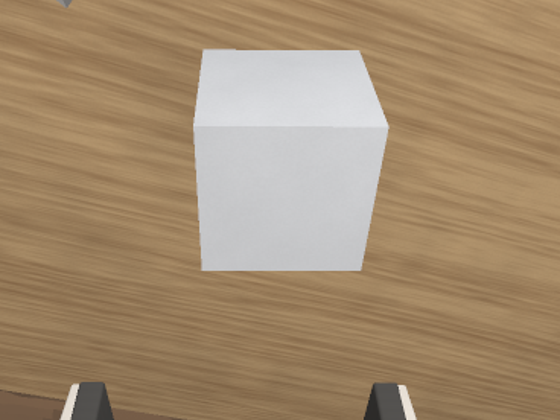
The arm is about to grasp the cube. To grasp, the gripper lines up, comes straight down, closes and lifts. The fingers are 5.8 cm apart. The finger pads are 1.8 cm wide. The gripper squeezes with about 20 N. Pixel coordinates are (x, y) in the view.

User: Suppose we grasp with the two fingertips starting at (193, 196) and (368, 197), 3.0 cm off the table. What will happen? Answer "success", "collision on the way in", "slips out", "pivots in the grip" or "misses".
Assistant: success
